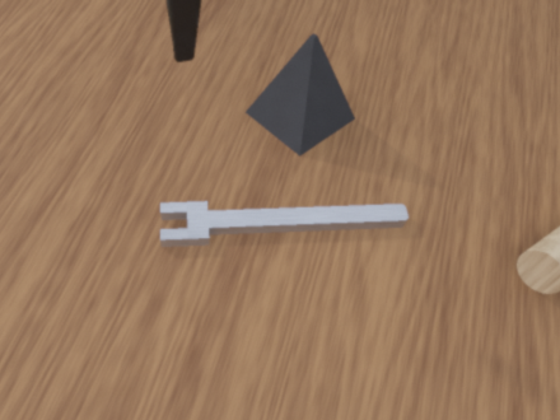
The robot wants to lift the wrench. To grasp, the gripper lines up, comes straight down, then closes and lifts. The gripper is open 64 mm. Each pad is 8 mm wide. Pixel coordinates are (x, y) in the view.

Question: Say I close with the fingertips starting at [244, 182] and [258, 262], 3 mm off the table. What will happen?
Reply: It's held firmly, and lifts cleanly.
